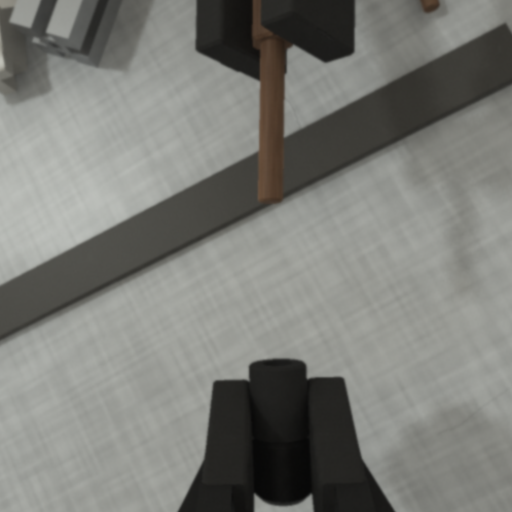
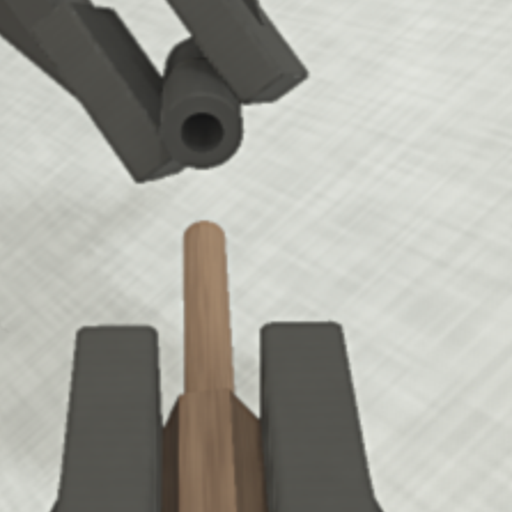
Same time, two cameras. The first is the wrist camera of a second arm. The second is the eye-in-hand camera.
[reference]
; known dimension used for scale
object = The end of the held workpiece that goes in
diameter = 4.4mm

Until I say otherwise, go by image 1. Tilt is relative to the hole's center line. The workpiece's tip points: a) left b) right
a
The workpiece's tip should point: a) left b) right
b
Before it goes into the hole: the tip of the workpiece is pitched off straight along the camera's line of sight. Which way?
Toward the lens
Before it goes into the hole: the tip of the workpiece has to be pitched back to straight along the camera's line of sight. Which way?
Away from the lens
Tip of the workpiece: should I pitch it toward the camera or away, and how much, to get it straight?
Away, 5°
